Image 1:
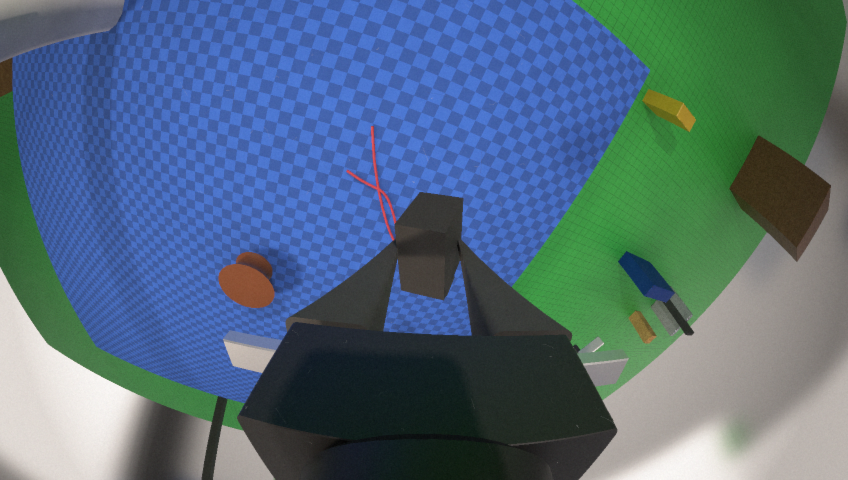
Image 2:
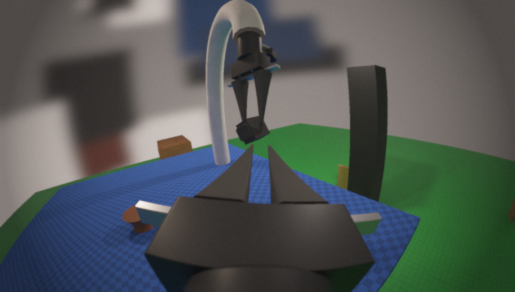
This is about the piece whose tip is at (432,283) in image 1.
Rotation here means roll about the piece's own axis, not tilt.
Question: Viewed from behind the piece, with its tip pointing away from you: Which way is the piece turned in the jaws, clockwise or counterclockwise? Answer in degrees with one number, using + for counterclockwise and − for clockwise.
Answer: -17.5
